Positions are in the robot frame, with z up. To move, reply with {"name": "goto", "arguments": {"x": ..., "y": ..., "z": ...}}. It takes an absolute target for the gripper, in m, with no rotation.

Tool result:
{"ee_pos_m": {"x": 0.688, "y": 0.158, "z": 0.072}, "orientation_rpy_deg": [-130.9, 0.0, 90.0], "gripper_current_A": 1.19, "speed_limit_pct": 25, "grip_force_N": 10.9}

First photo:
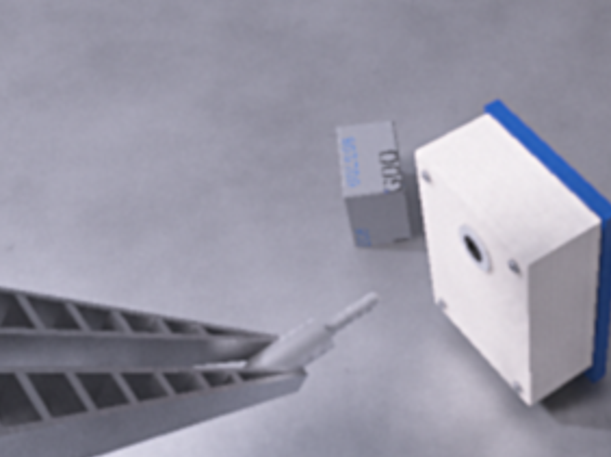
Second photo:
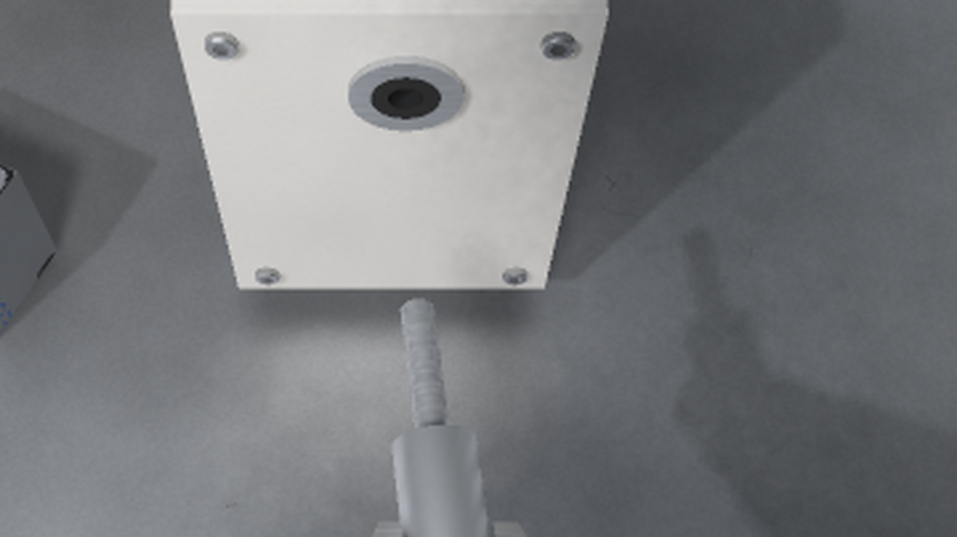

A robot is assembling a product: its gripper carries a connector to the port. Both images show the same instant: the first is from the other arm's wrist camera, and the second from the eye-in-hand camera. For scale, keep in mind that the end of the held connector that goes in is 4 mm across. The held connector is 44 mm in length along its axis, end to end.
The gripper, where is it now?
{"x": 0.688, "y": 0.158, "z": 0.072}

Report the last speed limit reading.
25%

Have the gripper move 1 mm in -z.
{"name": "goto", "arguments": {"x": 0.688, "y": 0.158, "z": 0.071}}
